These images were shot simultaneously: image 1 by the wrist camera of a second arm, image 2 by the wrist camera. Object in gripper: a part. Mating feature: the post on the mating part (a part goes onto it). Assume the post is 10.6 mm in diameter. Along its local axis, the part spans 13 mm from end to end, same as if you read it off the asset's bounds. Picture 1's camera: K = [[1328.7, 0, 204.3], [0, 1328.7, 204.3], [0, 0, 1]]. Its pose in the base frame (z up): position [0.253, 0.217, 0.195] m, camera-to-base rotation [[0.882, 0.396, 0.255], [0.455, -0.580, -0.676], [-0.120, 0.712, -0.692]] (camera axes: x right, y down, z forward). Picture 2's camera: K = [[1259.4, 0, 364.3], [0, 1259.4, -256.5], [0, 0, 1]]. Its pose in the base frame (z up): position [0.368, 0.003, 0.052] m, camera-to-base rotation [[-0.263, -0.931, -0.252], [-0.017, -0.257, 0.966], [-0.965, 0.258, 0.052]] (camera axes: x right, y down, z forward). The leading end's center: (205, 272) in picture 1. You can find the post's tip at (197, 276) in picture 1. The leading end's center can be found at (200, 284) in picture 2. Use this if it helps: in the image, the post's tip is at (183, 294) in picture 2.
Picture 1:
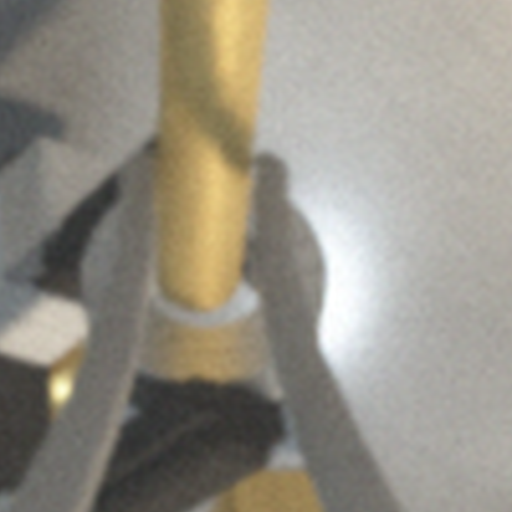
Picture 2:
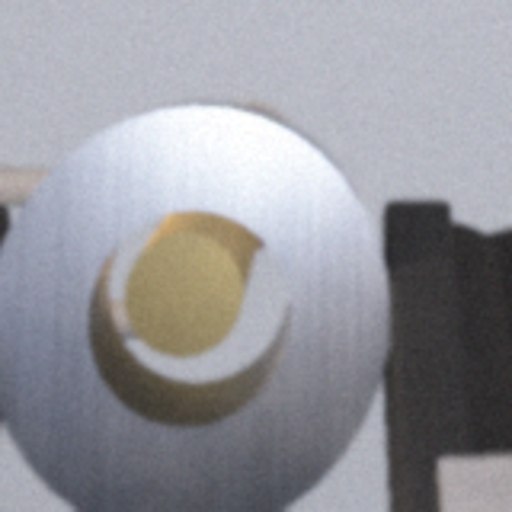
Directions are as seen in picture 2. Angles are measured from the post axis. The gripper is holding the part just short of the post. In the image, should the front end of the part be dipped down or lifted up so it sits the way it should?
up
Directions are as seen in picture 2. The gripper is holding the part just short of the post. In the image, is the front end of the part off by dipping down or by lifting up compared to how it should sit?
down
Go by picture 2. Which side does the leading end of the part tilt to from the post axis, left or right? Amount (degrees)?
2.1° left
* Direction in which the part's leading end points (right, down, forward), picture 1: [0.00, -0.57, -0.82]
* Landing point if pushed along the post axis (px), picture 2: (202, 280)
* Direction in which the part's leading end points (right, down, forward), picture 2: [-0.06, 0.22, 0.97]
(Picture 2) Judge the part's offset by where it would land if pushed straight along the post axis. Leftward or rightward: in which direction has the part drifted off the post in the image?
Rightward
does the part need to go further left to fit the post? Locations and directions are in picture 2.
yes
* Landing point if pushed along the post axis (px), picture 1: (205, 264)
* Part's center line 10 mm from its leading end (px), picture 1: (205, 311)
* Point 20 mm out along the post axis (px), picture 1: (193, 357)
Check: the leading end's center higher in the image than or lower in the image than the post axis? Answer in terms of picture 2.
Higher
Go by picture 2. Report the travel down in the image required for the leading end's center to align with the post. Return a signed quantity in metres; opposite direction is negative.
0.001
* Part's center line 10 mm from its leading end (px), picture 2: (192, 309)
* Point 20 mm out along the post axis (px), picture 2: (152, 362)
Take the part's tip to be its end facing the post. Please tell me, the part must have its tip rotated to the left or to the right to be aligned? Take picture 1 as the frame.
To the right.
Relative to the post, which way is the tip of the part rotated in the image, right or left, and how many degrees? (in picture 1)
Left, 1.9 degrees
